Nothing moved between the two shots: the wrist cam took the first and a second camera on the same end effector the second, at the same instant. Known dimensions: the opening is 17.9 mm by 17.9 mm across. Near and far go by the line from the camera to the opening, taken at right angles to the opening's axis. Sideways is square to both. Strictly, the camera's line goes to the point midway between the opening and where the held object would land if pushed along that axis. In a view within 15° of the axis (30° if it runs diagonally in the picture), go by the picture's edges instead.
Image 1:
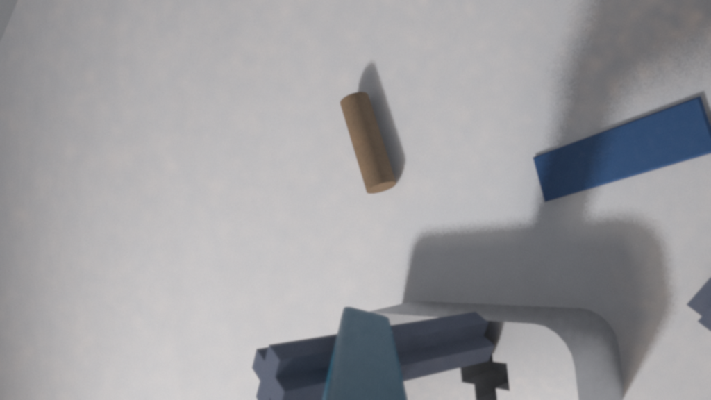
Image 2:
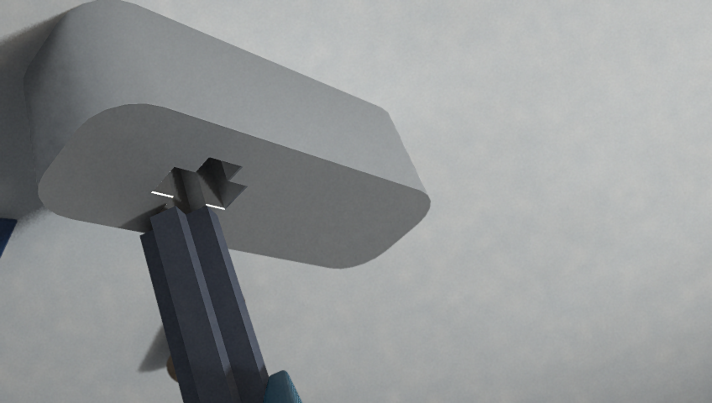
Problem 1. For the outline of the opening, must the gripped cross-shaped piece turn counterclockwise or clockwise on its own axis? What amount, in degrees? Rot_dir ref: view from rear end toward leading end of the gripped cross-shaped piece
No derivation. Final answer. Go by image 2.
Counterclockwise, 31°

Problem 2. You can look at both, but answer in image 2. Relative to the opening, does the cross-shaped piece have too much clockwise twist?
Yes.

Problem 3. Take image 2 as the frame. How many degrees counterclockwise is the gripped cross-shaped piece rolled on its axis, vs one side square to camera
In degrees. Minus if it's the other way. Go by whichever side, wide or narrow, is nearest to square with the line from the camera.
17

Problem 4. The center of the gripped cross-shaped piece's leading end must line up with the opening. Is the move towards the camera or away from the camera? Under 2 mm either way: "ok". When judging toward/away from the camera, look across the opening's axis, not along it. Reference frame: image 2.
Towards

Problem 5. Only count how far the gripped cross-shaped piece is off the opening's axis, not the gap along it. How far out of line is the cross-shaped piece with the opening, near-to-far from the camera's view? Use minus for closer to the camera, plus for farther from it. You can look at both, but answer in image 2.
+9.3 mm

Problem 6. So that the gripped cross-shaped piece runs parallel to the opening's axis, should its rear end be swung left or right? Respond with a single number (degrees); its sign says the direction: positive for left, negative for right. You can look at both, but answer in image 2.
1

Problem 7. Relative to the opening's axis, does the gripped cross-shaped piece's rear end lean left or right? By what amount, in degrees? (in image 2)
Right, 1°

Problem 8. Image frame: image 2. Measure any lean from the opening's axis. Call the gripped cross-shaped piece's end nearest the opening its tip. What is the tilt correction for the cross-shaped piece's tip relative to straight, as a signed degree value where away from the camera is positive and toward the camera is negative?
+6°

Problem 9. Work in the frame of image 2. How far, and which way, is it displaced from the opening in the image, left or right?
6.3 mm left

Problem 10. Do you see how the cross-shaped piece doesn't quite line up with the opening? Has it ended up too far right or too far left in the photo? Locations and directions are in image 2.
It's ended up too far left.
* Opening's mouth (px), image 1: (483, 373)
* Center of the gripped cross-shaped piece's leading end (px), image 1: (473, 337)
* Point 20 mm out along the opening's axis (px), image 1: (442, 389)
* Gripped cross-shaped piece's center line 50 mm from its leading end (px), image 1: (346, 363)
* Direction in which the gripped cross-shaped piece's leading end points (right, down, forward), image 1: [0.80, 0.01, 0.59]
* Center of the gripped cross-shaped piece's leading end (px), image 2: (179, 225)
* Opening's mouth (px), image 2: (200, 189)
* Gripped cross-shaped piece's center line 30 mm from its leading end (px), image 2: (216, 353)
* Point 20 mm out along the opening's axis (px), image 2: (223, 269)
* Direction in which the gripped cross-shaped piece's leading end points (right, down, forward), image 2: [-0.34, -0.83, 0.44]
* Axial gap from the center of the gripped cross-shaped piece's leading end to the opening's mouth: 1.0 mm
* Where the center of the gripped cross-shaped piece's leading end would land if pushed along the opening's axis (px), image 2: (178, 222)
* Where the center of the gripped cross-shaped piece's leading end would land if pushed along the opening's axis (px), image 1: (475, 337)

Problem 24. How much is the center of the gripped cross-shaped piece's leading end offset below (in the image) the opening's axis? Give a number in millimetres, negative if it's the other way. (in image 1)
-10.9

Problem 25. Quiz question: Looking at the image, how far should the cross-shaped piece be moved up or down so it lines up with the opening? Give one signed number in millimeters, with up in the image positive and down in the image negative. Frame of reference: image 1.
-10.9 mm
